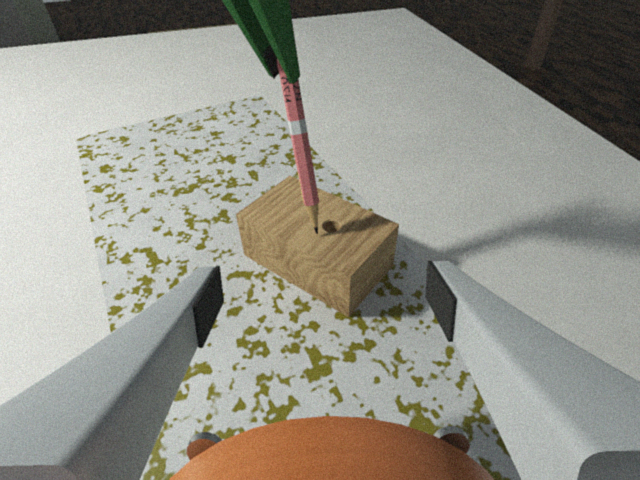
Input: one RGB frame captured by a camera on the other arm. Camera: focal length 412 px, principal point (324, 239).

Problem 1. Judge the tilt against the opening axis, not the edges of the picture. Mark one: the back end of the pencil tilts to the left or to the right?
left

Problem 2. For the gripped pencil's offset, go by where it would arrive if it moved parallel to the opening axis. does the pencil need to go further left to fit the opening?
no

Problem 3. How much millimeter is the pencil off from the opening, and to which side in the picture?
9.4 mm to the left

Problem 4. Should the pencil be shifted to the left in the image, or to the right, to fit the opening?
It should be shifted to the right.

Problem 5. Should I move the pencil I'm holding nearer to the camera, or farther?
I should move it farther.

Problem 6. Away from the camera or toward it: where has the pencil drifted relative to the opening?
Toward it

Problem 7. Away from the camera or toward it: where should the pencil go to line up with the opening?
Away from it

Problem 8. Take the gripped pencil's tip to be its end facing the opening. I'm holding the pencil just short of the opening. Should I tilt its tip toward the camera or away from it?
Away from the camera.

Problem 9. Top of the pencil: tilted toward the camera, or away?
Away
